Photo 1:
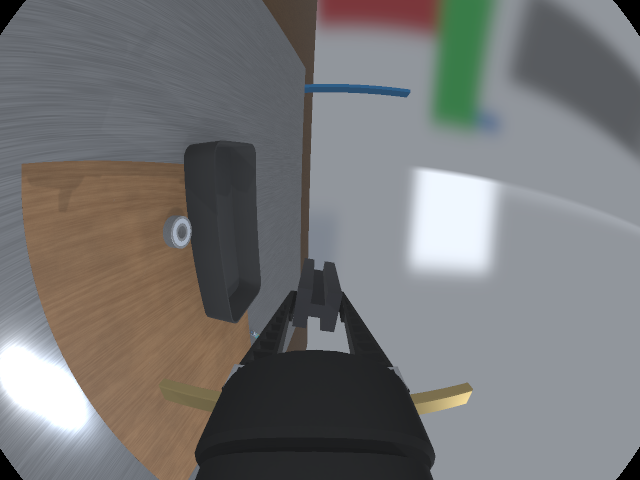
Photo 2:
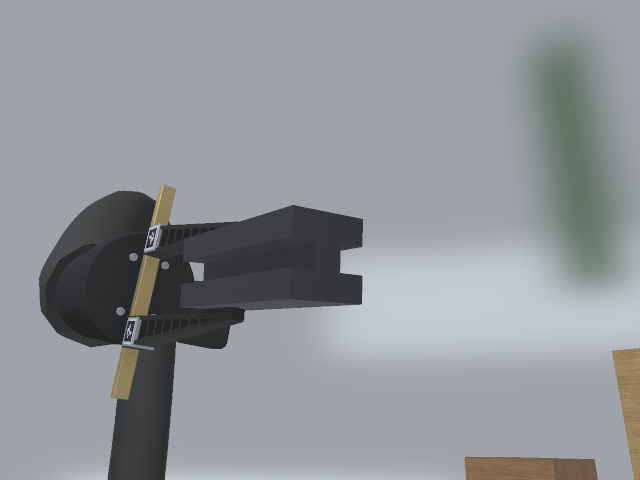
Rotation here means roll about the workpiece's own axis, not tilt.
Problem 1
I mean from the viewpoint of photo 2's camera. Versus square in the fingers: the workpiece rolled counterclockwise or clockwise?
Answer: counterclockwise
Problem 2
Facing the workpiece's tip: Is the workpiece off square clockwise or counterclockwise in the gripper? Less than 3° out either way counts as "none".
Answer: counterclockwise
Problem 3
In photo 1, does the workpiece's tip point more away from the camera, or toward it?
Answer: away
